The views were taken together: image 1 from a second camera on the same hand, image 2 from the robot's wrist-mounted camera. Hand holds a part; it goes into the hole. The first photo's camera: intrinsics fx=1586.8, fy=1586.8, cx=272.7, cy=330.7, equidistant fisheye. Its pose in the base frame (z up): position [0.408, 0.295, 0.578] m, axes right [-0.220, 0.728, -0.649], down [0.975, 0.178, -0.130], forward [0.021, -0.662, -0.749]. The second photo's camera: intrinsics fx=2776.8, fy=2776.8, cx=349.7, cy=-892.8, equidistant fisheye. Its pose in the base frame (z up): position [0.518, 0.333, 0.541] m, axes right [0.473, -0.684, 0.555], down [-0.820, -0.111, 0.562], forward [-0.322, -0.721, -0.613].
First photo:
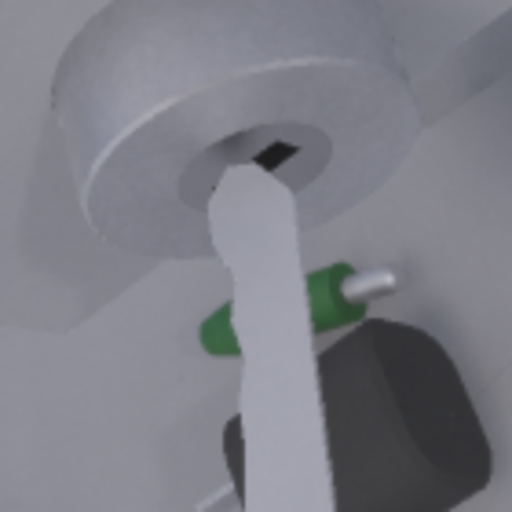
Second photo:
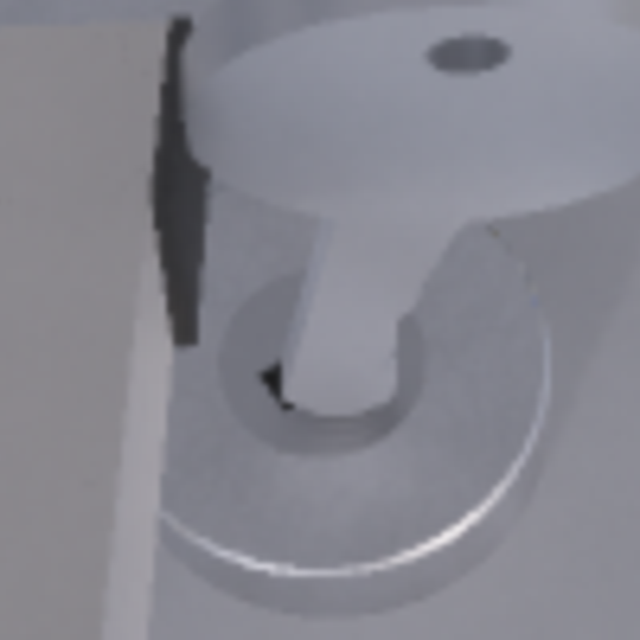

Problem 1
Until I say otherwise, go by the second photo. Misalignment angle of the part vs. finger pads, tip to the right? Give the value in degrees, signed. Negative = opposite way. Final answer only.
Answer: -11
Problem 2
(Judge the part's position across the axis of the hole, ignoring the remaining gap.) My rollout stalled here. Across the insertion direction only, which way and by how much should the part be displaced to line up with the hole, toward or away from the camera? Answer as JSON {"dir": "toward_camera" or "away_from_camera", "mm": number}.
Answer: {"dir": "away_from_camera", "mm": 3.0}
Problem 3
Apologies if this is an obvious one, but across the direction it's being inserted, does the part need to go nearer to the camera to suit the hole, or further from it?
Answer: further
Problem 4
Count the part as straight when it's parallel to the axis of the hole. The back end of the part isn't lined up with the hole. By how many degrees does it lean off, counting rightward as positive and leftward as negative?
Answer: +10°
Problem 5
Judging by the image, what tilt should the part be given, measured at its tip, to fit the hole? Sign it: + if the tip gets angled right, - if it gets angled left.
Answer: 10°
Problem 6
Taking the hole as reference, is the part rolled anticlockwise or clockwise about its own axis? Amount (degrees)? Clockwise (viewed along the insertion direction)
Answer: clockwise, 32 degrees
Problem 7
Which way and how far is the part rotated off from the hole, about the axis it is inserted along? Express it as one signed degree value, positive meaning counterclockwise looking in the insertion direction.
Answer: -32°
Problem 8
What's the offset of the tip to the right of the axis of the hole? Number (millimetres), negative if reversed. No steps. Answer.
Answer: 0.4
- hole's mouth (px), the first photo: (255, 169)
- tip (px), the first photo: (243, 172)
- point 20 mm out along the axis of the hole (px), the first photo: (328, 384)
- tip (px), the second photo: (335, 395)
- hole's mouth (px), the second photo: (322, 362)
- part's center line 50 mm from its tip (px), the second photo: (455, 50)
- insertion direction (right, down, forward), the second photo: [0.06, 0.71, 0.70]
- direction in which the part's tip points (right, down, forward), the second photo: [-0.12, 0.72, 0.69]
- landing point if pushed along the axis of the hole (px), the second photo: (337, 402)
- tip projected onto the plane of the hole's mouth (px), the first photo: (238, 156)
